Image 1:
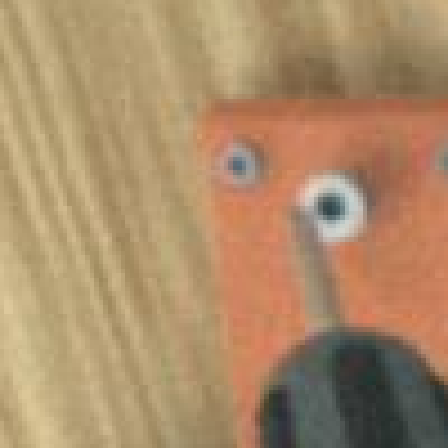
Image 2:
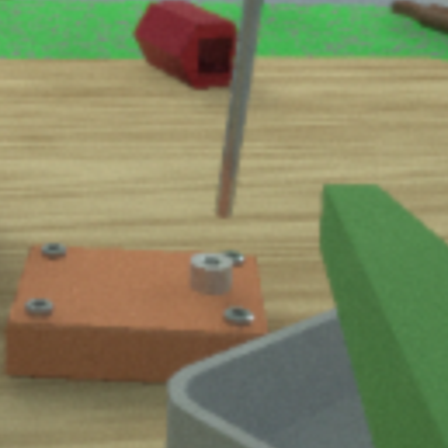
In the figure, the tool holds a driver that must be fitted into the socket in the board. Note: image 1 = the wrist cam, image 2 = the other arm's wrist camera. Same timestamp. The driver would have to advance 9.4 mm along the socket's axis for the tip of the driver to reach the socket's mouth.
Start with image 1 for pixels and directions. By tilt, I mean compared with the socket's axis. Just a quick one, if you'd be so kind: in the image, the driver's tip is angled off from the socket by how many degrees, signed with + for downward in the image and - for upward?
+4.7°
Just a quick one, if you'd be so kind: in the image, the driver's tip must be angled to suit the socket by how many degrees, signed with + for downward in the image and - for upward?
-4.7°
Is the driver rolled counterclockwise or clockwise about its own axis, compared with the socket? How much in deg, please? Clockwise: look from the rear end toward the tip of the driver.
Hard to tell from this view: somewhere between 44.0° clockwise and 6.0° clockwise. A closer look or another angle would help.
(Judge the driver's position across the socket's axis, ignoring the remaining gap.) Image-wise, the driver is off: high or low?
High
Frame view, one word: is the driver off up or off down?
up
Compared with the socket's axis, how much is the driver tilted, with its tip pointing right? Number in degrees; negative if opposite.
-20.5
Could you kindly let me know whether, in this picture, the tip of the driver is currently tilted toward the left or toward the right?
The tip is tilted toward the left.
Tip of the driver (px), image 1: (299, 217)
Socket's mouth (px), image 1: (331, 208)
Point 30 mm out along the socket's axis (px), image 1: (252, 294)
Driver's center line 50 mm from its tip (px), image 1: (333, 347)
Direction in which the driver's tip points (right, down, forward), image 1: [-0.13, -0.24, 0.96]
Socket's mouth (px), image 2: (211, 260)
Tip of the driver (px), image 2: (223, 213)
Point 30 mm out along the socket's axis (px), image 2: (218, 111)
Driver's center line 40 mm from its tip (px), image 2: (247, 40)
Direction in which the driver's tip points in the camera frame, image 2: [-0.07, 0.84, 0.54]
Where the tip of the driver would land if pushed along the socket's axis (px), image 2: (220, 259)
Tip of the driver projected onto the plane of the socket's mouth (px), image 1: (322, 193)
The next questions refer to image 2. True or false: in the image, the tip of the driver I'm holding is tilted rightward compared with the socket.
False
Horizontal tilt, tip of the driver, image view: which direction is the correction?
Right
